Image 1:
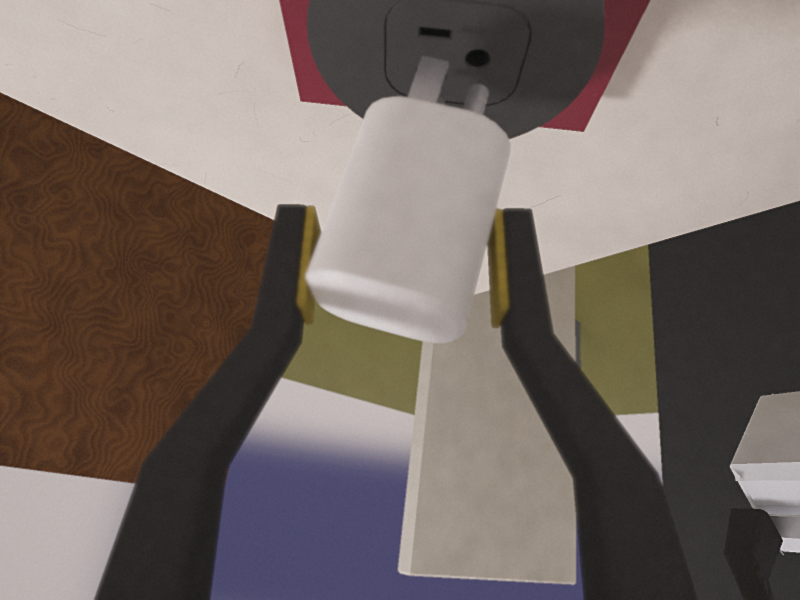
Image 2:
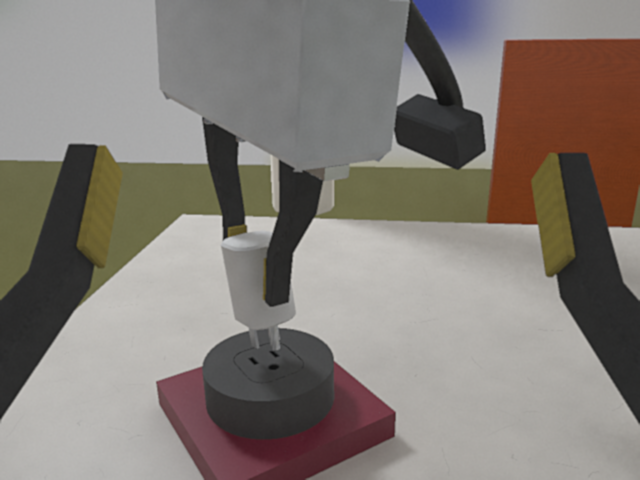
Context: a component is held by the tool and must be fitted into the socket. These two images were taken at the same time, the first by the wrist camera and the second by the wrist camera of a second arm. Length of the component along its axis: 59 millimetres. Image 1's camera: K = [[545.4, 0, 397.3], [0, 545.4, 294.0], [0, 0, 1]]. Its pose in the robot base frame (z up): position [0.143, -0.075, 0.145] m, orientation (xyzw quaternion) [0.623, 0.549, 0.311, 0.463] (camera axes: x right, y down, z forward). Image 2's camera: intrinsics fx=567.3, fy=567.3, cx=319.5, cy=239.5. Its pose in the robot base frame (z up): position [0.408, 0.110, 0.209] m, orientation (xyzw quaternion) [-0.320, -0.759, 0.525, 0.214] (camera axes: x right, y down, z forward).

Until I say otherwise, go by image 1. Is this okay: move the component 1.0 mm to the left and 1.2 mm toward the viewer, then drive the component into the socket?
Not yet. That move goes the wrong way. Swing the component's rear end 9 degrees to the right and 2 degrees toward the viewer, pivoting on its tip. Move the component 1.0 mm to the left and 1.2 mm away from the viewer. Then slide it straight in.
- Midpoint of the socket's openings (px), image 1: [453, 57]
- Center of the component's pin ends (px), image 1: [455, 84]
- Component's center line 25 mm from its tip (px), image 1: [428, 171]
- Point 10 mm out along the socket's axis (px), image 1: [450, 88]
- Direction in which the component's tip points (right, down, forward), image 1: [0.28, -0.90, 0.32]
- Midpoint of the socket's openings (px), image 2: [268, 361]
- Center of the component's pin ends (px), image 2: [270, 346]
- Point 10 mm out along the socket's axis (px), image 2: [267, 345]
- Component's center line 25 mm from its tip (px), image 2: [262, 302]
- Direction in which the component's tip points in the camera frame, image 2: [0.14, 0.96, 0.25]
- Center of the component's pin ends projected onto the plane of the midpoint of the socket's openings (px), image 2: [271, 361]
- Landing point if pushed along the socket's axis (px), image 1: [458, 53]
